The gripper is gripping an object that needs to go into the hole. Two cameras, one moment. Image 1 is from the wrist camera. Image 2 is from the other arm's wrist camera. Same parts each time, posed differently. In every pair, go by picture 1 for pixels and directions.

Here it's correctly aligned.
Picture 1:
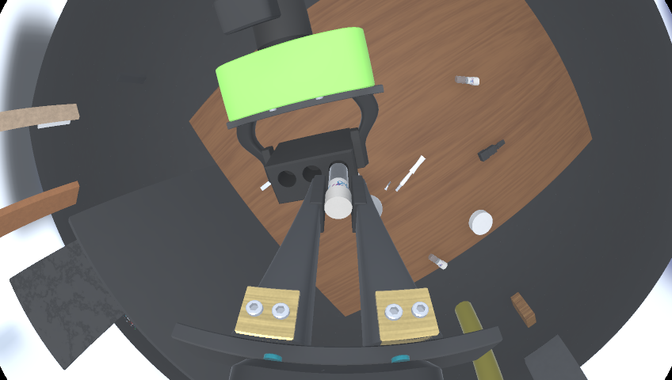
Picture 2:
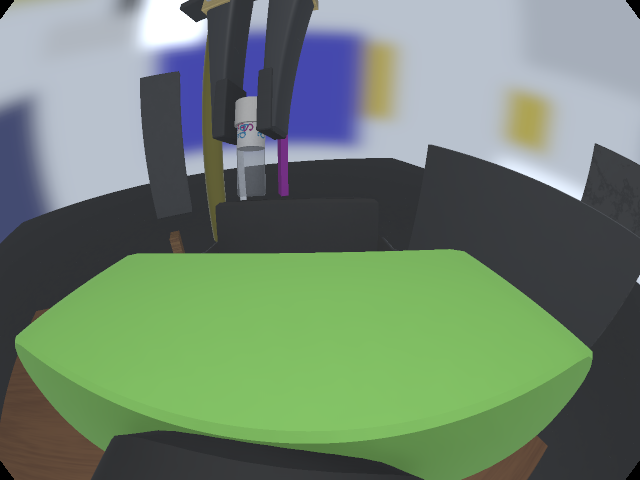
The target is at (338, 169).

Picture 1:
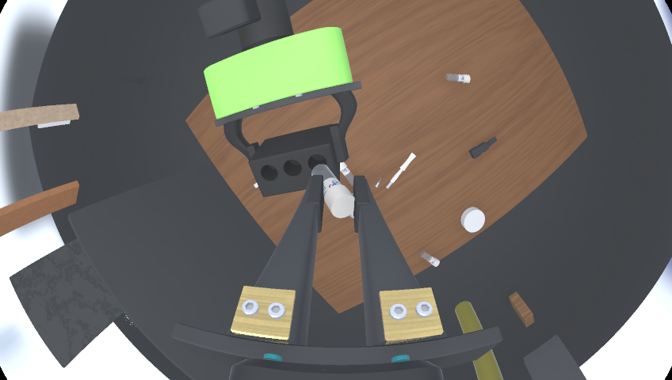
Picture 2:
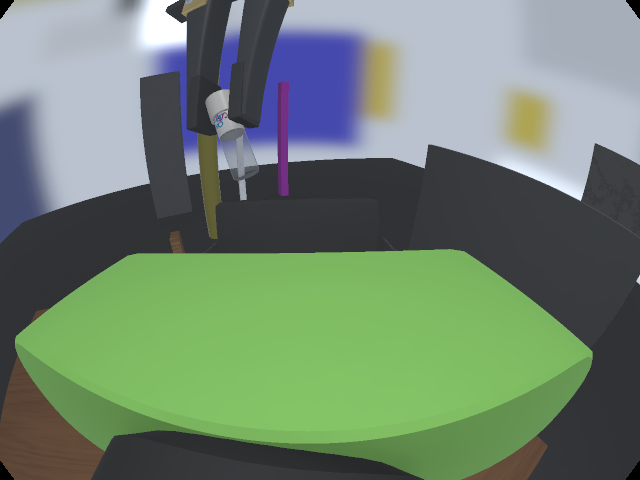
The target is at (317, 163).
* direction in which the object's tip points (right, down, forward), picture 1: [-0.36, -0.50, 0.79]
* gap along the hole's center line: 11 mm

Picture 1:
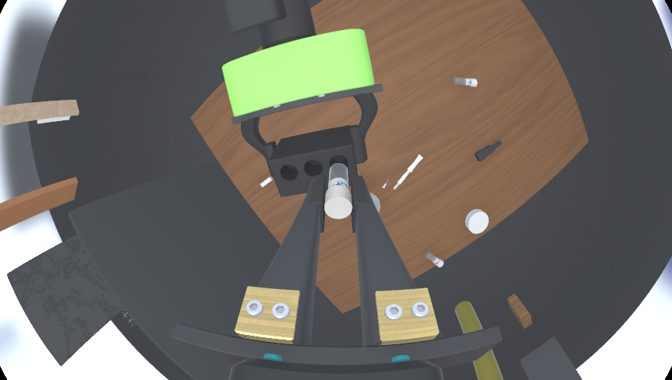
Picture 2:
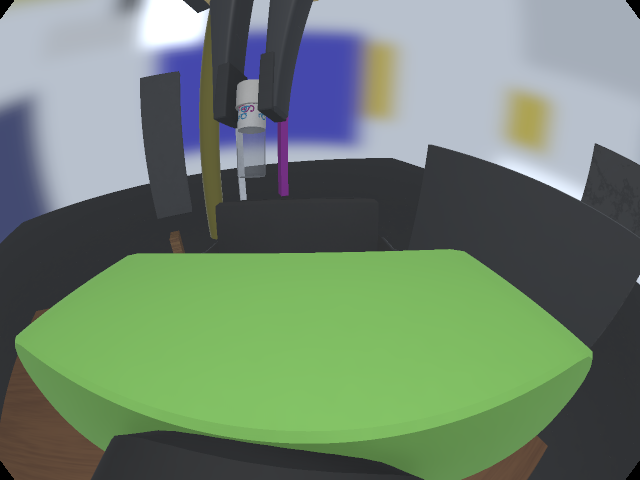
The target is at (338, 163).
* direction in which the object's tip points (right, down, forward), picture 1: [0.01, -0.54, 0.84]
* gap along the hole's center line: 10 mm

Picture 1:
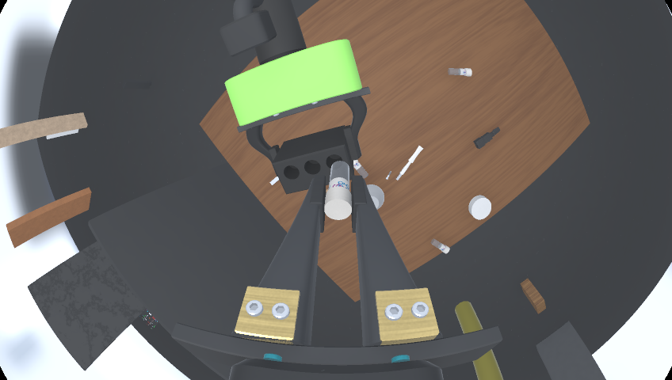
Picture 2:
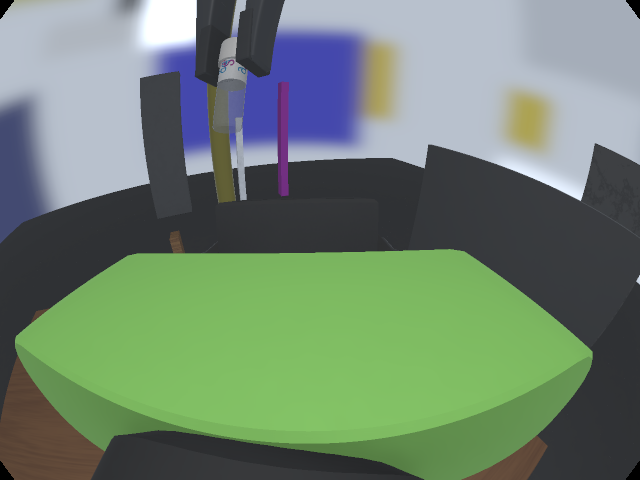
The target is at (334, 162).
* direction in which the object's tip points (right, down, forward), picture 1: [0.04, -0.60, 0.80]
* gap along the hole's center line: 30 mm

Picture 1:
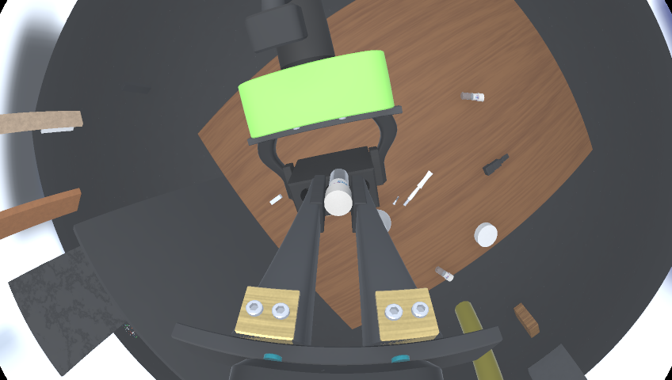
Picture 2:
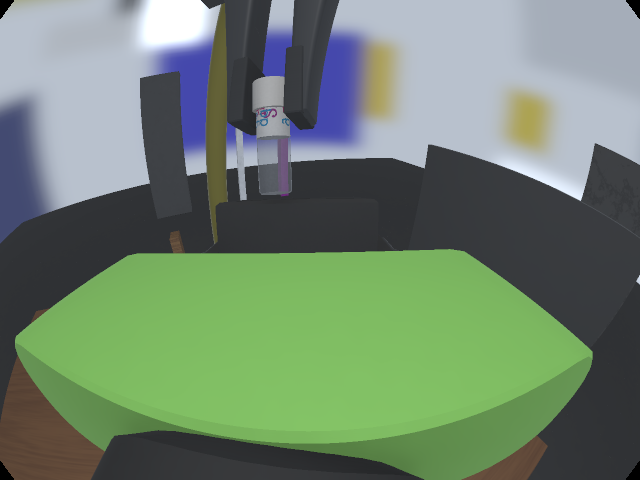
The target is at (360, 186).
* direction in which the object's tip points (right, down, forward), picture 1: [0.03, -0.38, 0.92]
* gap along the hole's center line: 3 mm
